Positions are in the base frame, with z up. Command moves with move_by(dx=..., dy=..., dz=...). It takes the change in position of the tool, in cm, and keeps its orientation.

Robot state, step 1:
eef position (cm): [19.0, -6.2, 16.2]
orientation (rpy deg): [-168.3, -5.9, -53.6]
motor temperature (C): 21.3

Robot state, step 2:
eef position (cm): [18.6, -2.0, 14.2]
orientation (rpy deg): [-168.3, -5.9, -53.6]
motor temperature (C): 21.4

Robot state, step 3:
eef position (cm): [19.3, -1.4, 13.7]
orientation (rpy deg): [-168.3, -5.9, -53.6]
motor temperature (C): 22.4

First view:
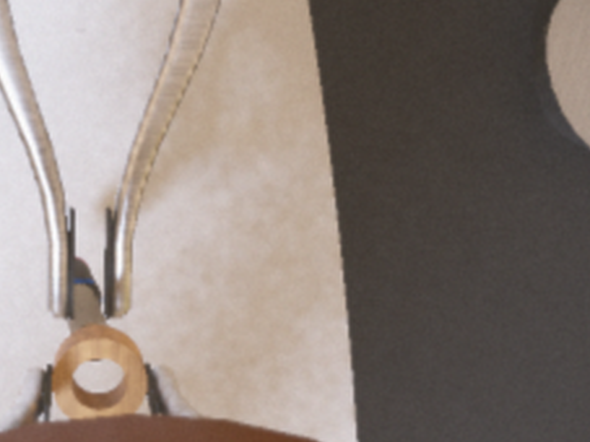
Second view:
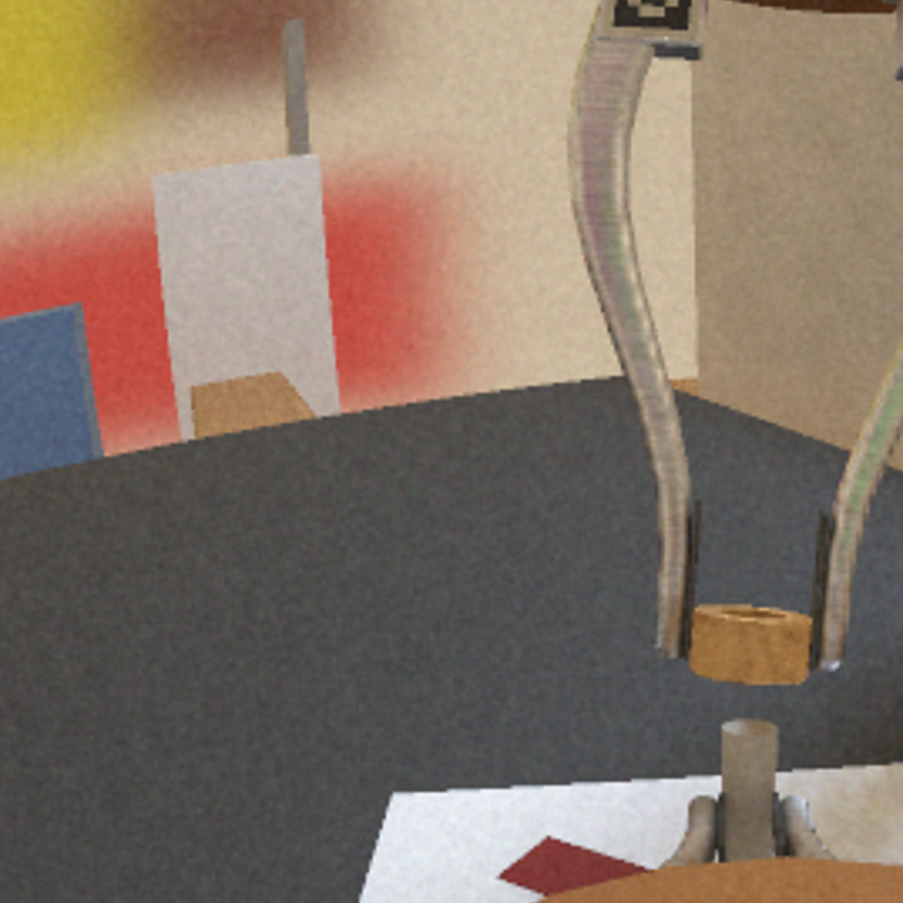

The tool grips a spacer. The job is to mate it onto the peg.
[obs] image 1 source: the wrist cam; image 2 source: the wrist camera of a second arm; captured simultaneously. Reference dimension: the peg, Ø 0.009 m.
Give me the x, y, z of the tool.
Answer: [19.3, -1.4, 13.7]
